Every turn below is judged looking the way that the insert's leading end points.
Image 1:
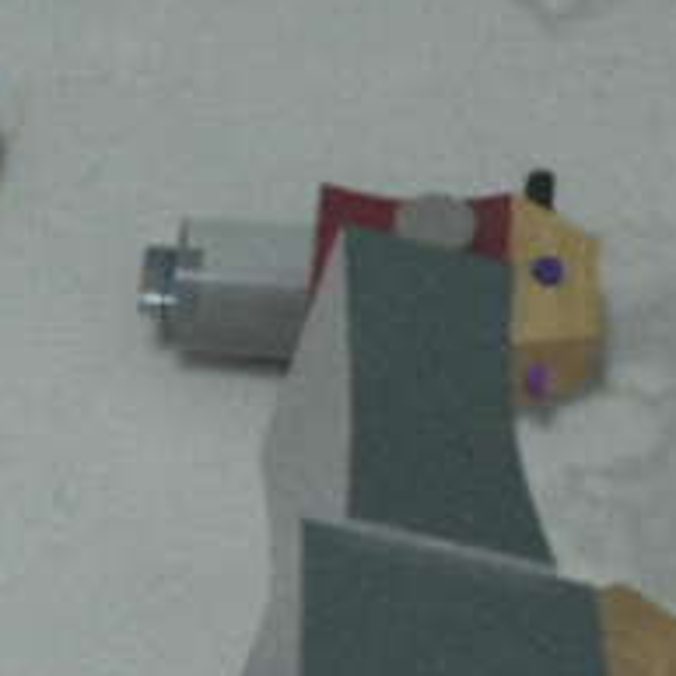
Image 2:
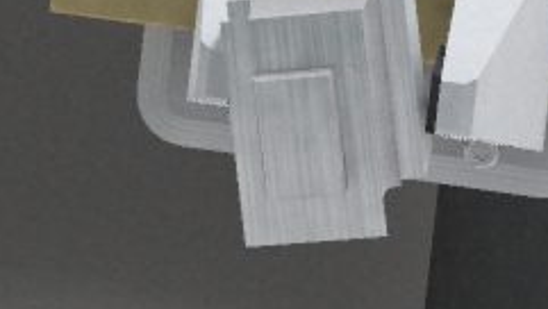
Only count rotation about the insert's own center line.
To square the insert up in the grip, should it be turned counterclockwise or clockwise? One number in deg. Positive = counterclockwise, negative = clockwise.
13
